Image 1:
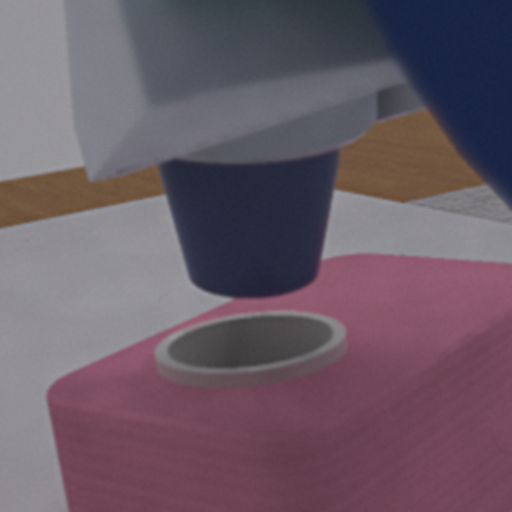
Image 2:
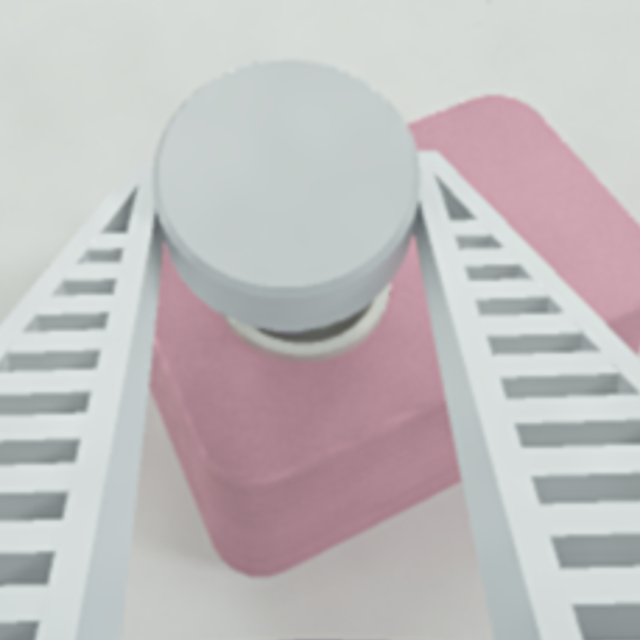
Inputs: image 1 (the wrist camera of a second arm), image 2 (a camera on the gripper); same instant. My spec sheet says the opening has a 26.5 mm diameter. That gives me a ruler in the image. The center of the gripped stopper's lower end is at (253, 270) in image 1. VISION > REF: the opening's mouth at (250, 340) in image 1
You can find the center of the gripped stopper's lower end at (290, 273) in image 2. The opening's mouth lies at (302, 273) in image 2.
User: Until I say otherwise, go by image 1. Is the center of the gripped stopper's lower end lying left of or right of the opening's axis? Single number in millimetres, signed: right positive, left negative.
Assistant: 2
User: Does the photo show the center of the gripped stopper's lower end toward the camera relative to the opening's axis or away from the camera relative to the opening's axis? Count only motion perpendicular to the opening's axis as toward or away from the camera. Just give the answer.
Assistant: toward
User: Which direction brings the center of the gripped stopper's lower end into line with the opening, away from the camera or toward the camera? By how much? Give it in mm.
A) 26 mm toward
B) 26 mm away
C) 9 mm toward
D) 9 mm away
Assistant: D
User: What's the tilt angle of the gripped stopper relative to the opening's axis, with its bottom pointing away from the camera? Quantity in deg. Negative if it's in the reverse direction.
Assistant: 9.9
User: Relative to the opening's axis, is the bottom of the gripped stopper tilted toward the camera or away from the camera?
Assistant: away
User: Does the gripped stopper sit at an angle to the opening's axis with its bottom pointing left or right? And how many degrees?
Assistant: 4.0 degrees left
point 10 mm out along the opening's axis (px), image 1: (242, 279)
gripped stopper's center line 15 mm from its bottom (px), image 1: (249, 173)
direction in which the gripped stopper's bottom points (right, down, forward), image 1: [0.01, 0.86, 0.52]
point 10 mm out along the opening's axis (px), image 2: (301, 239)
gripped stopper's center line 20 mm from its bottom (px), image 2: (287, 216)
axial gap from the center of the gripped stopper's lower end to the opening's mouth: 13 mm
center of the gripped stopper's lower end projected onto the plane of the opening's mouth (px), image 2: (291, 319)
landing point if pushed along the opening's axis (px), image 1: (264, 355)
